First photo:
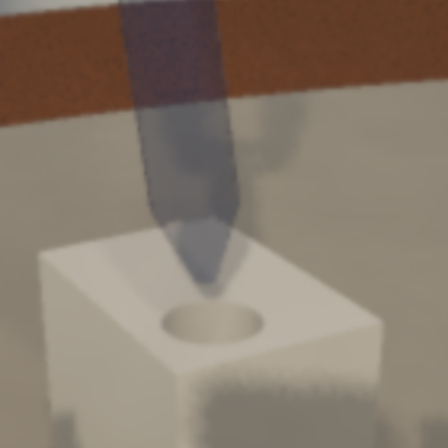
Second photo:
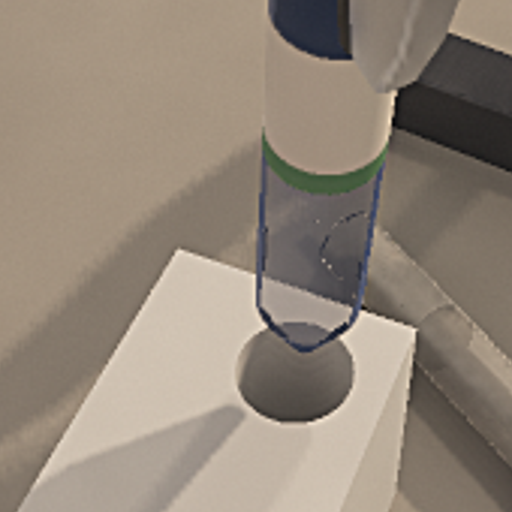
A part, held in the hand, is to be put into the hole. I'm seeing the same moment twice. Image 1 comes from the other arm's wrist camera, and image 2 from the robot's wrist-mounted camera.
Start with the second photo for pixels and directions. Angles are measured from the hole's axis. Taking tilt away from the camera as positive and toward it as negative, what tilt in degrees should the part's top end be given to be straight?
+8.0°

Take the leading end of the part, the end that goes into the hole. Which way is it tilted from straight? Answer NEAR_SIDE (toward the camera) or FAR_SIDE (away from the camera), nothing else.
FAR_SIDE

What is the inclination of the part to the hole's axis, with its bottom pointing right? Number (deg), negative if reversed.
-1.5

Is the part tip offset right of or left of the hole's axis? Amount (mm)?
right, 1.4 mm

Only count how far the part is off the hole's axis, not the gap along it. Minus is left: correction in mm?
-1.4 mm

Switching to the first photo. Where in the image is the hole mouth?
(212, 322)

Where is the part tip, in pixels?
(205, 281)

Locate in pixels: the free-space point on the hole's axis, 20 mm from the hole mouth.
(212, 226)

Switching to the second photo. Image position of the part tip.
(304, 341)

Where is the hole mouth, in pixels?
(295, 371)

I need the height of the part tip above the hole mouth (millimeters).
9.1 mm

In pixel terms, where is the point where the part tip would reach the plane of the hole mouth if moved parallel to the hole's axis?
(303, 373)

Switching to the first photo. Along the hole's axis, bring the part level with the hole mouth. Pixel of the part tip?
(205, 323)
